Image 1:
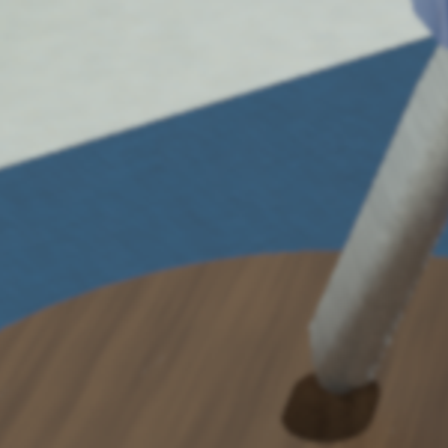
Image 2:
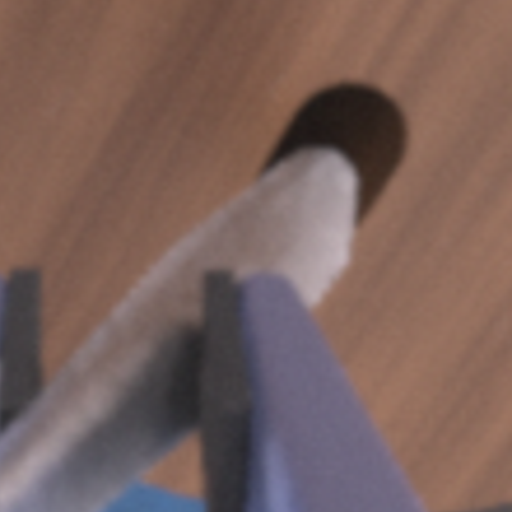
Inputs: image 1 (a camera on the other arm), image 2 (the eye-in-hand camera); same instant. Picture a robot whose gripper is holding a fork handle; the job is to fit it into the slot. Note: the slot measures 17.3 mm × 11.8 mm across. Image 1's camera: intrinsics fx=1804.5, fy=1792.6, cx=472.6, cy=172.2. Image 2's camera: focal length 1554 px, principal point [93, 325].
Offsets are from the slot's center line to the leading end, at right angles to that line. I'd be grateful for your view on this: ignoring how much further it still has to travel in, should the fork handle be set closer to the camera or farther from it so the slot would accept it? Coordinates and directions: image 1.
closer
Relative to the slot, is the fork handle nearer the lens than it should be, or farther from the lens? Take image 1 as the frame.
Farther
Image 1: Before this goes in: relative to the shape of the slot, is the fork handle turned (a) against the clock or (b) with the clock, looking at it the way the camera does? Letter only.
a
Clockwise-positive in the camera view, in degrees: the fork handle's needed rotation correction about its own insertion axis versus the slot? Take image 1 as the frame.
27°
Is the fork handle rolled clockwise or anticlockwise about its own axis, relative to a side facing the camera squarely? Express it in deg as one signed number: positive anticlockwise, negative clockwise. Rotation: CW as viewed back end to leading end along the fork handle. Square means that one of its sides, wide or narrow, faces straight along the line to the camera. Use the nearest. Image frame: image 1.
30
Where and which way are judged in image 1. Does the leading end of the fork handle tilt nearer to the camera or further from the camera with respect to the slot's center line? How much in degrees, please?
8 degrees further
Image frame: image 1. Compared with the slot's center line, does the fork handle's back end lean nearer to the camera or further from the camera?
Nearer
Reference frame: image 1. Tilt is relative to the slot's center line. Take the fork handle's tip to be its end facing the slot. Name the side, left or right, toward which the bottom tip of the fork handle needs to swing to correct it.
right
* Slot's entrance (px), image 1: [331, 404]
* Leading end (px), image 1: [331, 372]
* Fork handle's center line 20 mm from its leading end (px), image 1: [384, 258]
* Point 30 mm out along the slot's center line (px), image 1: [326, 201]
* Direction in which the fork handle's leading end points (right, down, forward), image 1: [-0.37, 0.78, 0.51]
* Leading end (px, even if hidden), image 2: [323, 208]
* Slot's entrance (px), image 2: [331, 164]
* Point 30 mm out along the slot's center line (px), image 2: [375, 307]
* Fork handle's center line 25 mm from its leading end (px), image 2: [264, 264]
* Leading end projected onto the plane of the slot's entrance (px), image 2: [320, 197]
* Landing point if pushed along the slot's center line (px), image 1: [331, 388]
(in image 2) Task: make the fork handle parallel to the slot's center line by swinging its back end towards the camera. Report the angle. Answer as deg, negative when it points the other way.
-18
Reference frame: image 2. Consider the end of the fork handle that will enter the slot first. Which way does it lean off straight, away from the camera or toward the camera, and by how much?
Away from the camera, 18°
